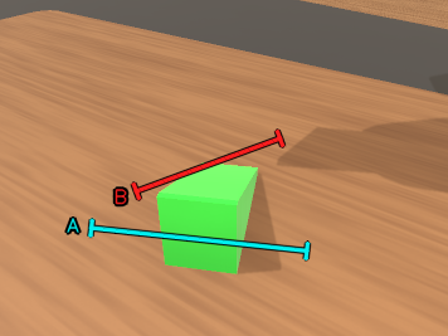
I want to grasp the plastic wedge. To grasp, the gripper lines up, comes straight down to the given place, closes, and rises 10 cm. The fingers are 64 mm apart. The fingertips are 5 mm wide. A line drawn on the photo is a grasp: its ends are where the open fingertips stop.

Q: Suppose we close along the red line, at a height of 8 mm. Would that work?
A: No
